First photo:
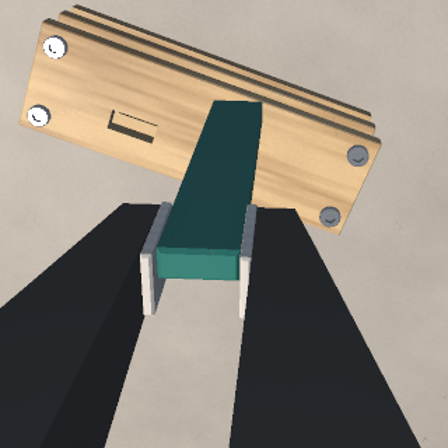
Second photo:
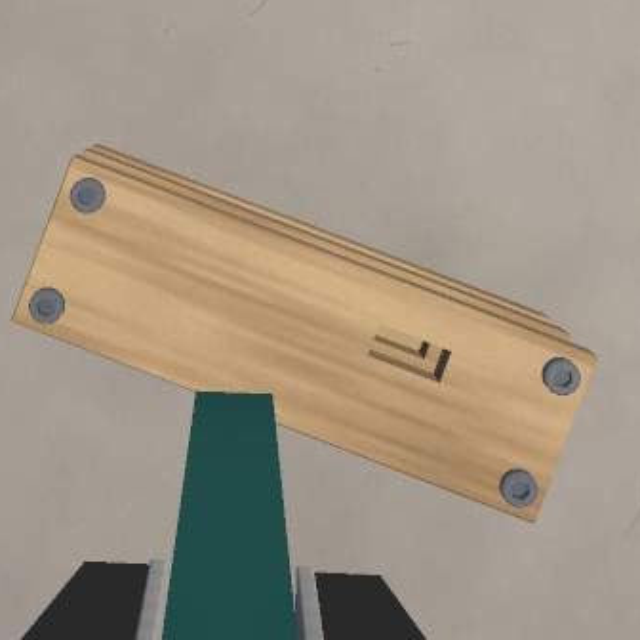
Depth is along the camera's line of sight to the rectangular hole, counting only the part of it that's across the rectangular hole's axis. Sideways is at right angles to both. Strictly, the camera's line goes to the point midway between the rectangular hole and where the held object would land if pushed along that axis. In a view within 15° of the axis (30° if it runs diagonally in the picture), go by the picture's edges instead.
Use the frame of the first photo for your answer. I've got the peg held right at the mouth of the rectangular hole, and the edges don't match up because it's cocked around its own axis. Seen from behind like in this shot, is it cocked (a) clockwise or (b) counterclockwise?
b
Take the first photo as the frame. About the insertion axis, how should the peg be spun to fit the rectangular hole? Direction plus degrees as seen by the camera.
CW 19°
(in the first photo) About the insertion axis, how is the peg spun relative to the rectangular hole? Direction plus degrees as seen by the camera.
CCW 19°
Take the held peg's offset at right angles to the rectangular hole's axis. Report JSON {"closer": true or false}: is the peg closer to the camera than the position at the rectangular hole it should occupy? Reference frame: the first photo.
{"closer": true}
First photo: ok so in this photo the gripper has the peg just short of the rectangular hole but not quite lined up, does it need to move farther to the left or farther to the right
farther to the left
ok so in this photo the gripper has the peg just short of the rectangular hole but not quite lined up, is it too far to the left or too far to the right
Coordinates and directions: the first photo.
too far to the right
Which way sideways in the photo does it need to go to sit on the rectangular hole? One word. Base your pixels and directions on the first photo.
left
